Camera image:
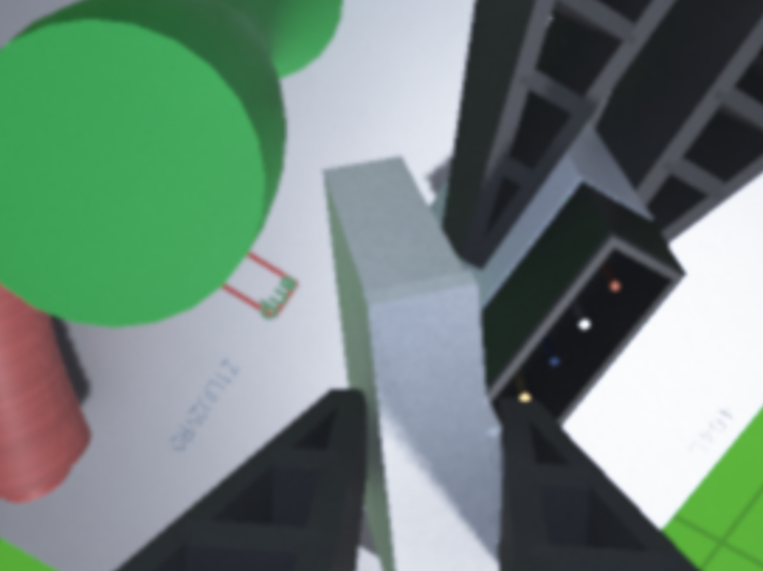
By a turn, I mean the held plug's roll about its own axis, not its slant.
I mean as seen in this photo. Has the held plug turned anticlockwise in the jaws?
yes
